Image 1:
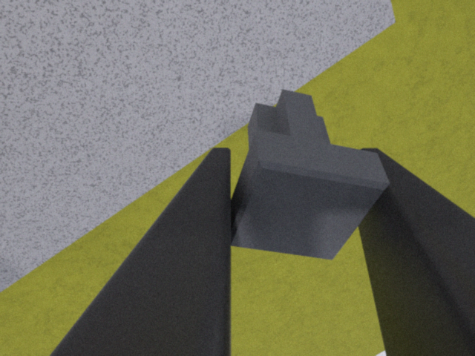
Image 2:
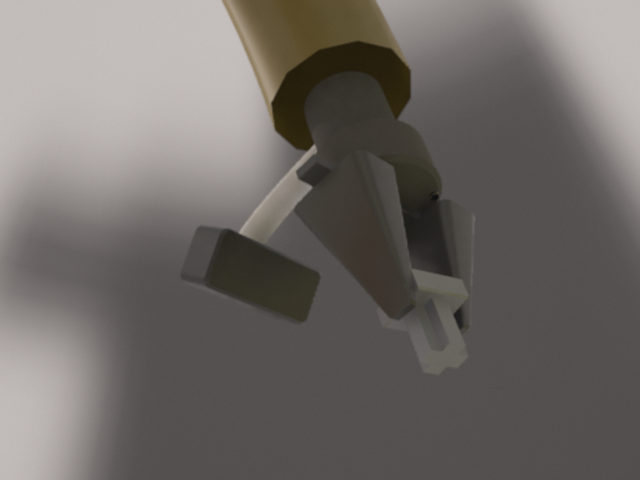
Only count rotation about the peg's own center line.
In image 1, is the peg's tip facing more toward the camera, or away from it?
Away
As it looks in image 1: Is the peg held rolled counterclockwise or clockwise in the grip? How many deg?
Clockwise, 13.6 degrees
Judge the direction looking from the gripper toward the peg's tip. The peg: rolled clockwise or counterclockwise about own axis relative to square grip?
Clockwise
